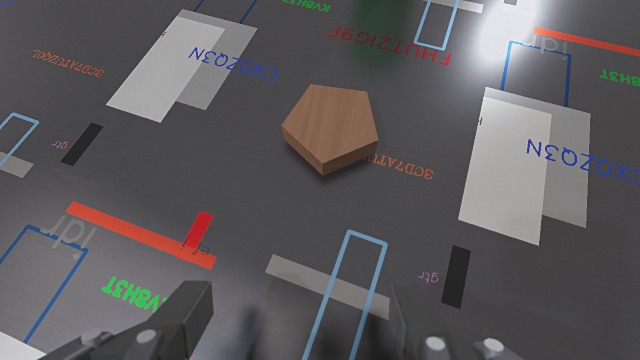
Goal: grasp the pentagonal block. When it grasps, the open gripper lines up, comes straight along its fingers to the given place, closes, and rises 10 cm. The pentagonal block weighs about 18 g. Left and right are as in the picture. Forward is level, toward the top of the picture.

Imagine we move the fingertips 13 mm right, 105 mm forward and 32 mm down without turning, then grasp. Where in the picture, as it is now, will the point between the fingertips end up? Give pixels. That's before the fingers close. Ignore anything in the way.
[330, 117]

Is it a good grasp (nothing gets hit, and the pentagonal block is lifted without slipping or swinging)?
Yes

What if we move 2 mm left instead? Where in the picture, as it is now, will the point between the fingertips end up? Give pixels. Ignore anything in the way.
[294, 299]

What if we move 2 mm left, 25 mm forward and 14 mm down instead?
[300, 243]

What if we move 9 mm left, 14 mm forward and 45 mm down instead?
[288, 281]

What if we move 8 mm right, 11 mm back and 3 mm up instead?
[323, 333]

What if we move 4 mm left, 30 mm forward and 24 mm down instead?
[297, 238]

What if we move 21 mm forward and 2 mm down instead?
[302, 243]

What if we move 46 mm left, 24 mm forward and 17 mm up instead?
[170, 222]

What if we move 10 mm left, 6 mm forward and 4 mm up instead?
[272, 280]
